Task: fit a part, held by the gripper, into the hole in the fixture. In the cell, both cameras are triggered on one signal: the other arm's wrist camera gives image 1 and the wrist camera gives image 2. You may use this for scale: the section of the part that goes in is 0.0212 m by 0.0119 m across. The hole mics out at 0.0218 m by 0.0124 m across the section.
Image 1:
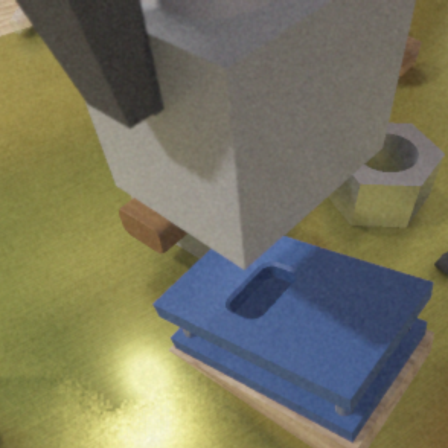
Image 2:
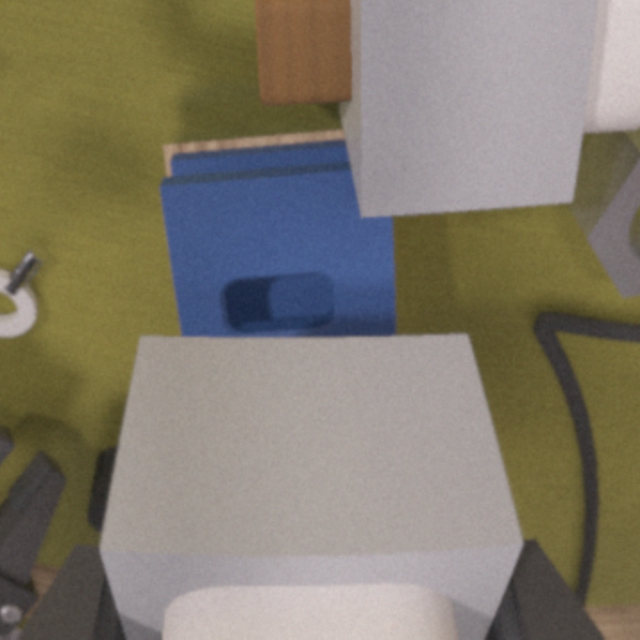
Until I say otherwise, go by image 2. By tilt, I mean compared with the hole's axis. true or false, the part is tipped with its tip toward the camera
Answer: true
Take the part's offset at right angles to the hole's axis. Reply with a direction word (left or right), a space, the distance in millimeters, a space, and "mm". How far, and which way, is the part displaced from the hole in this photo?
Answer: right 3.4 mm
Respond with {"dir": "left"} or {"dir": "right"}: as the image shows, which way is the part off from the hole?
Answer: {"dir": "right"}
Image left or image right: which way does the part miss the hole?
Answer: Image right
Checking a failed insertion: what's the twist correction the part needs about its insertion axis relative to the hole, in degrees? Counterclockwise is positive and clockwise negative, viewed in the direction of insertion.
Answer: 5°
